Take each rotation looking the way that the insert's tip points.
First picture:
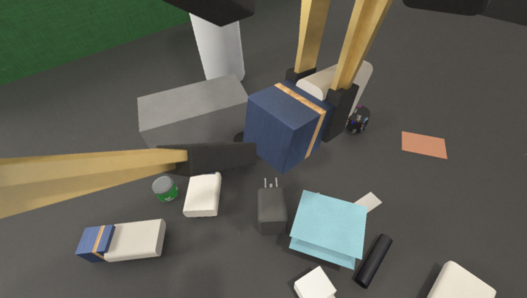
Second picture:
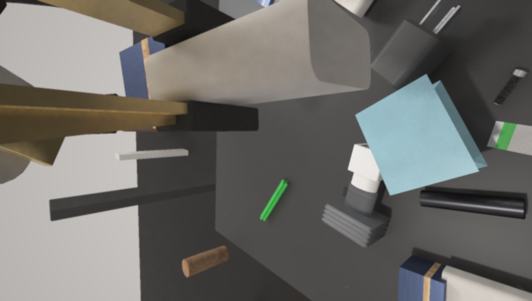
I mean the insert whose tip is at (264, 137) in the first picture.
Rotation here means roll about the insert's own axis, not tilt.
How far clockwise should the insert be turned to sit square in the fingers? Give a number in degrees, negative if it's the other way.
4.9
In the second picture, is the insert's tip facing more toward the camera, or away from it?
Away
